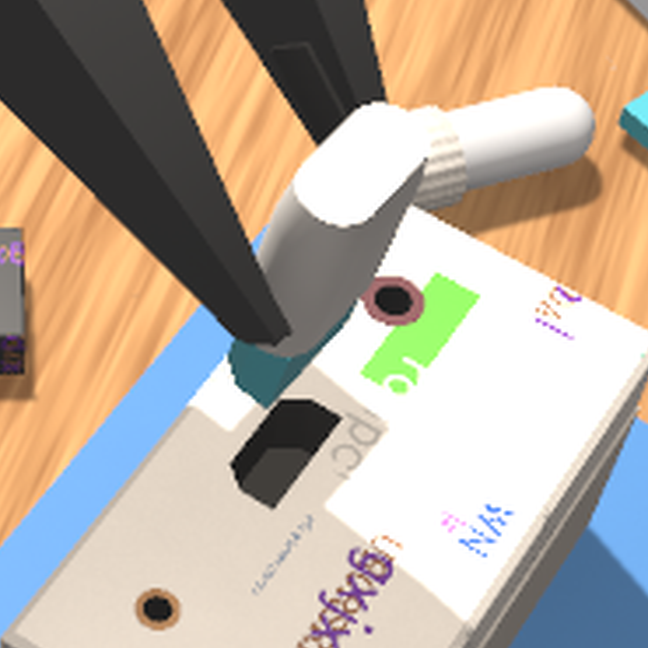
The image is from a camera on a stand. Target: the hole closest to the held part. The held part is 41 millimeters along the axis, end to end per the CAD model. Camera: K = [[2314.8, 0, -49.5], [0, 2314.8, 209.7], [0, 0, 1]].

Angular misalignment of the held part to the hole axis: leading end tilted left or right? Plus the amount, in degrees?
6° left

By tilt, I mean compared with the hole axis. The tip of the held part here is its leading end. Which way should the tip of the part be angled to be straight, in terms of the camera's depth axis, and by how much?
Toward the camera, 2°

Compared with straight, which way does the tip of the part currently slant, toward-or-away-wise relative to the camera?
Away from the camera

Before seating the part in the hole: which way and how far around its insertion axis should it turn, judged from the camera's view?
counterclockwise 4°

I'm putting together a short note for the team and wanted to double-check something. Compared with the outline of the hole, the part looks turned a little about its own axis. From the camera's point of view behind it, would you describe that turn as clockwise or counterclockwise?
Clockwise

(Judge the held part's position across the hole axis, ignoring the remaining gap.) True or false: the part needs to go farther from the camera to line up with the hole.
True

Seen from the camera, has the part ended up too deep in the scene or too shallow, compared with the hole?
Too shallow

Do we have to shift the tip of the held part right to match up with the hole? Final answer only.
yes

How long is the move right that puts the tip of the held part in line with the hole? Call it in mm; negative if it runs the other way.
2.9
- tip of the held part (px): (282, 345)
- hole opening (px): (281, 447)
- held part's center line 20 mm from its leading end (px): (318, 262)
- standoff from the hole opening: 32.8 mm
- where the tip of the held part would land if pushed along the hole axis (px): (253, 478)
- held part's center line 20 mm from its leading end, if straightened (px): (302, 252)
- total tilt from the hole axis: 7°
